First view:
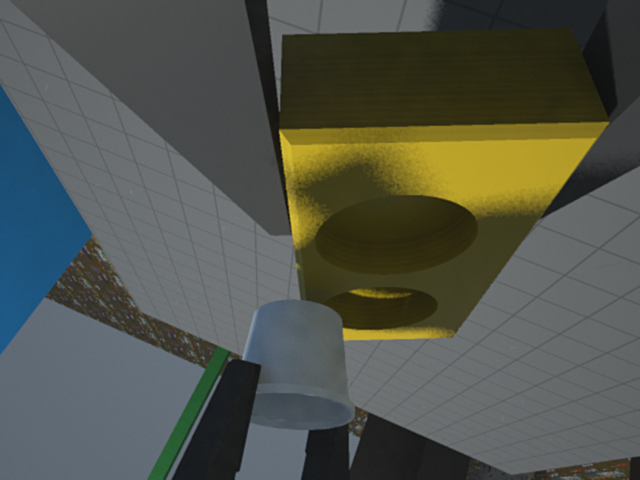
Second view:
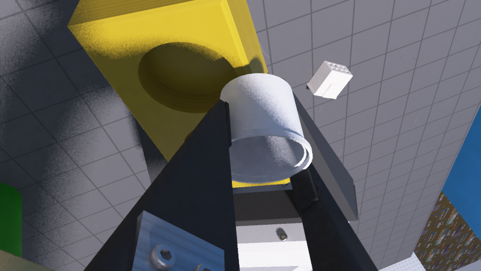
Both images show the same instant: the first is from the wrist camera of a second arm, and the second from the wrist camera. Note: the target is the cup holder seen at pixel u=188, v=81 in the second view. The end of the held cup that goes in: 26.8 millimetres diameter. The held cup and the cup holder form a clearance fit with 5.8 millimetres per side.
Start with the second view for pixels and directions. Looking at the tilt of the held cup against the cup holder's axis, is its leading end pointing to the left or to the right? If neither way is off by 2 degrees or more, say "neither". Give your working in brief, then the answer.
Leading end at (256, 96)
20 mm back along its center line: (259, 142)
If it were straight, that would be at (253, 140)
The difference has a component of 6.2 px to the right
At about 2.88 px/mm, that's 6.2 / 2.88 = 2.2 mm
Its rear end leans asin(2.2 / 20) = 6° that way, so its leading end points to the left
Answer: Left
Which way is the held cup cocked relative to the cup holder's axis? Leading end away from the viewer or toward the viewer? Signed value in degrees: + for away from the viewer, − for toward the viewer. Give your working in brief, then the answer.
Leading end at (256, 96)
20 mm back along its center line: (259, 142)
If it were straight, that would be at (253, 140)
The difference has a component of 2.5 px away from the viewer
At about 1.72 px/mm, that's 2.5 / 1.72 = 1.5 mm
Its rear end leans asin(1.5 / 20) = 4° that way, so its leading end points toward the viewer
Answer: -4
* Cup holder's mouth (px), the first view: (377, 310)
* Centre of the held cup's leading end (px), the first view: (297, 320)
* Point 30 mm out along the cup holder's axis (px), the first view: (385, 407)
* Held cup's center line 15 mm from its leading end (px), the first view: (293, 368)
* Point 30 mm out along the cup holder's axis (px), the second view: (175, 145)
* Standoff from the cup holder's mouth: 5.5 mm
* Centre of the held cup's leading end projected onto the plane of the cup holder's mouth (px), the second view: (256, 85)
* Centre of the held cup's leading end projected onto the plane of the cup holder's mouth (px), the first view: (298, 303)
